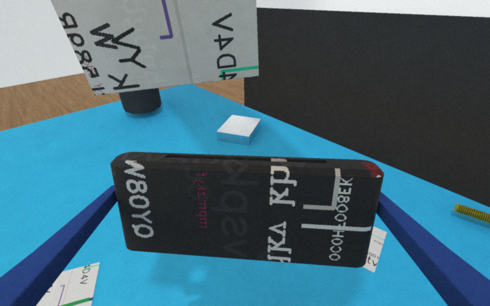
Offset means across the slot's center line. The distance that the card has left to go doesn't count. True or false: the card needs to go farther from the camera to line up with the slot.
False
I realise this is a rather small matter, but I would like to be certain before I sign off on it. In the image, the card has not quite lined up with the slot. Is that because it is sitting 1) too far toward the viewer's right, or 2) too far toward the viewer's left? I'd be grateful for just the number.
2
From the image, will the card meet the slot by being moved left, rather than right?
No
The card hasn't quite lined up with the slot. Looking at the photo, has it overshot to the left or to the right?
It has overshot to the left.
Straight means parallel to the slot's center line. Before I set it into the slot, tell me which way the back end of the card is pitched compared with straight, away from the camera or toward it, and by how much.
Toward the camera by 18°
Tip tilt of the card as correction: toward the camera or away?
As correction, the tip should be tilted 18° toward the camera.
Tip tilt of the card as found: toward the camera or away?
As found, the tip is tilted 18° away from the camera.
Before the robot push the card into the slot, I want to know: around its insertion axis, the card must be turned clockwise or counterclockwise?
Clockwise
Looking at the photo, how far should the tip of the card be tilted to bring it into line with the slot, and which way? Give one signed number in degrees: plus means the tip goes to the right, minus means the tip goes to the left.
-6°
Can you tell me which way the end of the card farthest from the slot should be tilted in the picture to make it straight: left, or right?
Right
